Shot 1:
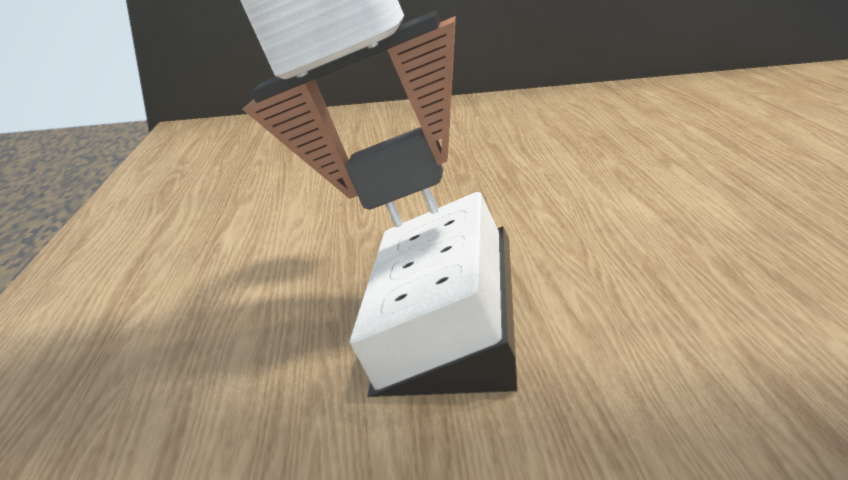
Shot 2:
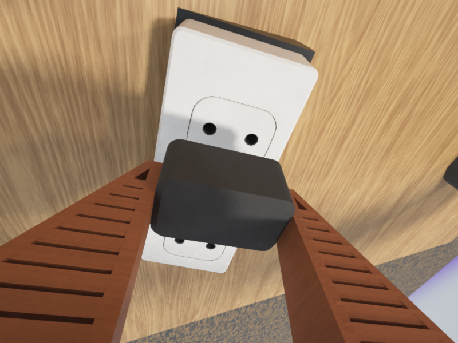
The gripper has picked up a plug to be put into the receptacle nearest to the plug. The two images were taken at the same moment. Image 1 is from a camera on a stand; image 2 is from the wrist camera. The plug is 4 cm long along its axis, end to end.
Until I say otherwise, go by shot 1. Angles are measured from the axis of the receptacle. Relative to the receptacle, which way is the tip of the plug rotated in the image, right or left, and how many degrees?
Left, 2 degrees

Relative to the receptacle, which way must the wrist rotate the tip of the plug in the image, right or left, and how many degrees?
Right, 2 degrees

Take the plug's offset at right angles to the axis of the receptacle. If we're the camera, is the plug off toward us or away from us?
toward us

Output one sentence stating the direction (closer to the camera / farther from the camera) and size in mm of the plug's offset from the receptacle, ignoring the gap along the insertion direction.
The plug is 3.2 mm closer to the camera.

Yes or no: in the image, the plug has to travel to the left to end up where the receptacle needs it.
No

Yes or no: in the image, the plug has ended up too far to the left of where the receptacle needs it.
Yes
